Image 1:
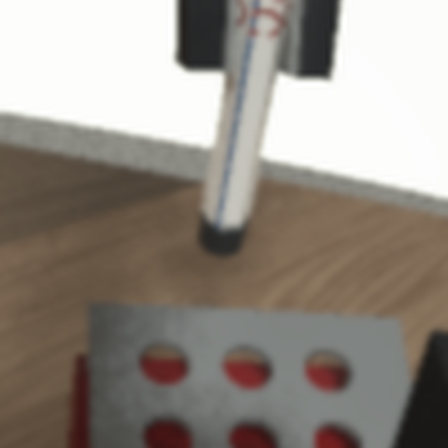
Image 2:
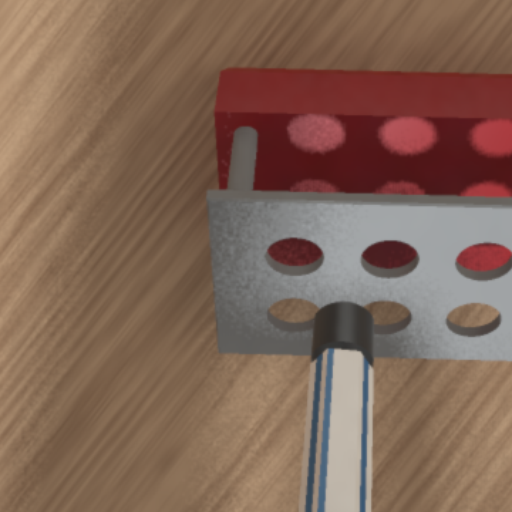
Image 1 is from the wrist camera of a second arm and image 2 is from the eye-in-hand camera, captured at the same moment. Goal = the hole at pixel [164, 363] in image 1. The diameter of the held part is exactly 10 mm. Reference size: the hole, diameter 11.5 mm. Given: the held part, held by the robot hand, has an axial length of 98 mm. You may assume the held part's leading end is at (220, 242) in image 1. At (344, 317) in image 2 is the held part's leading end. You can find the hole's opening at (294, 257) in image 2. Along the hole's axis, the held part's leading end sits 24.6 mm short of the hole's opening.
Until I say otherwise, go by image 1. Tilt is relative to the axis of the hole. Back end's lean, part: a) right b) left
b

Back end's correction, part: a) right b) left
a

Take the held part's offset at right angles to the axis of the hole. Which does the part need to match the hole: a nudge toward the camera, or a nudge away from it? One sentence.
It needs a nudge toward the camera.

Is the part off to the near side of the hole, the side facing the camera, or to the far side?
far

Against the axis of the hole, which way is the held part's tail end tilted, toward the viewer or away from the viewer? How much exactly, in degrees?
Away, 1.9 deg

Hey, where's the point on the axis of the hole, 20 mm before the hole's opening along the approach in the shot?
(178, 311)

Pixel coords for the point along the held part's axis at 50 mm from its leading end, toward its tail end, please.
(253, 60)

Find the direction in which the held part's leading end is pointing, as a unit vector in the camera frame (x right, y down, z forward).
[0.02, 0.52, 0.85]

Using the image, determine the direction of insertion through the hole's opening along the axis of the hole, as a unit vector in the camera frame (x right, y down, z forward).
[-0.03, 0.48, 0.88]

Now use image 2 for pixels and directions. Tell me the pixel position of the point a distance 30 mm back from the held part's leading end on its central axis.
(335, 489)

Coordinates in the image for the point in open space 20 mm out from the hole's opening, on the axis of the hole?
(290, 345)

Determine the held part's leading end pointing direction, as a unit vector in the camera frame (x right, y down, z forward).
[0.07, -0.57, 0.82]

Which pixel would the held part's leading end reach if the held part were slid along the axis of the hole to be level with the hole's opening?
(343, 206)

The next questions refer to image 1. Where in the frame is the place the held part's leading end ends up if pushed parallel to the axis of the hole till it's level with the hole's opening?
(200, 309)
